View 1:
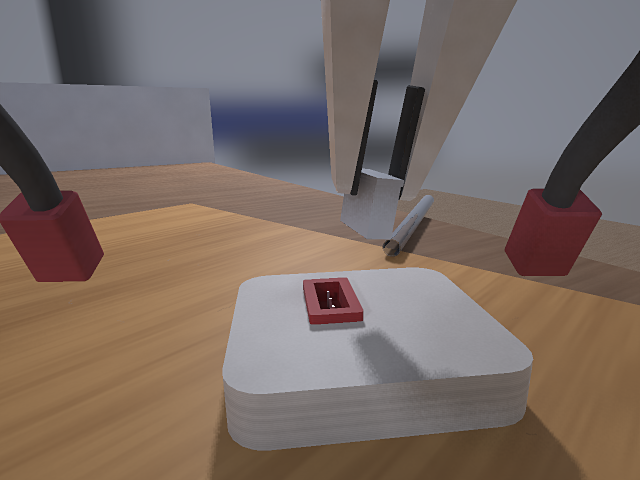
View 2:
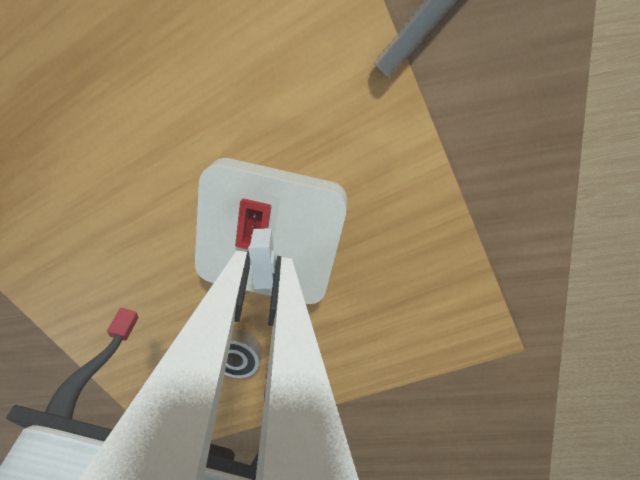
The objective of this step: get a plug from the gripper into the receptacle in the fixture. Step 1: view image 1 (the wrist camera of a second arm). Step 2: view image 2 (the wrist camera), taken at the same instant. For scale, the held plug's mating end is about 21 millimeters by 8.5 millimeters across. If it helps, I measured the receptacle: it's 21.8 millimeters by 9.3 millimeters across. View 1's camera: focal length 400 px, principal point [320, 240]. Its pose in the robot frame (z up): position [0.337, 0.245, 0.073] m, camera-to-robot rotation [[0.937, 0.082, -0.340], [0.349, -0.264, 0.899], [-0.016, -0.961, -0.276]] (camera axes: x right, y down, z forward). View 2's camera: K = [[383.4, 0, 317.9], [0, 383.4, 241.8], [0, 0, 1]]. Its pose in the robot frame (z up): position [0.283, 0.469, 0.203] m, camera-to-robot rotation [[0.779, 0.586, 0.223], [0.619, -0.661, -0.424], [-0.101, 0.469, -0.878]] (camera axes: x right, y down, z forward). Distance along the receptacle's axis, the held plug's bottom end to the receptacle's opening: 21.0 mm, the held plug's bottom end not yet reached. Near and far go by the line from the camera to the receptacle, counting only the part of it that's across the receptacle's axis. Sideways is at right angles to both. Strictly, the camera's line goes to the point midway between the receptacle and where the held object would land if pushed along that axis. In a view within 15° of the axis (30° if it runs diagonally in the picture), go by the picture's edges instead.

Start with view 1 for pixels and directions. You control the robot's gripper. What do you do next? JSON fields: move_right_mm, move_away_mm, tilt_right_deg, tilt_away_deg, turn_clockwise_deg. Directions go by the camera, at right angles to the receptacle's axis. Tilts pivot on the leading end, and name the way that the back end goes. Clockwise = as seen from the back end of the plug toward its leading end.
{"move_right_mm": -11.0, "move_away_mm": -4.4, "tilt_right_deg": -8, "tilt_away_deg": -1, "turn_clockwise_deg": 13}
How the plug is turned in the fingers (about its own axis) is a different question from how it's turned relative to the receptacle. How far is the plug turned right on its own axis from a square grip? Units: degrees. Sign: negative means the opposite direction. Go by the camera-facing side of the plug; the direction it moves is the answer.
13
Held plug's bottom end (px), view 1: [363, 230]
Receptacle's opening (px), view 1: [330, 294]
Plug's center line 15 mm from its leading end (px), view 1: [371, 185]
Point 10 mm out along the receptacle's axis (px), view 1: [330, 266]
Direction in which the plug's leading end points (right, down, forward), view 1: [-0.13, 0.95, 0.27]
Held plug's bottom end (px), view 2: [264, 247]
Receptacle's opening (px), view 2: [252, 227]
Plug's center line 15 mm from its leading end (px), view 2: [262, 264]
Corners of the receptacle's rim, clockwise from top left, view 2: [246, 207], [263, 211], [258, 246], [241, 242]
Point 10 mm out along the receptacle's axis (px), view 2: [247, 235]
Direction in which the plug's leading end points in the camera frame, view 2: [-0.04, -0.51, 0.86]
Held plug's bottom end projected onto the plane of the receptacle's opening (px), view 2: [273, 228]
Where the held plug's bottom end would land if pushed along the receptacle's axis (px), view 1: [363, 289]
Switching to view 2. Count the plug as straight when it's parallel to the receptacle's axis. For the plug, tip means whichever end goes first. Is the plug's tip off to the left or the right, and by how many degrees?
The left, 8°
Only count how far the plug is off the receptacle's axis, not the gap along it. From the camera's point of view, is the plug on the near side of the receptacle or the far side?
The near side.
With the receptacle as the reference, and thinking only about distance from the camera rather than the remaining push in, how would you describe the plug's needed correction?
Further from the camera
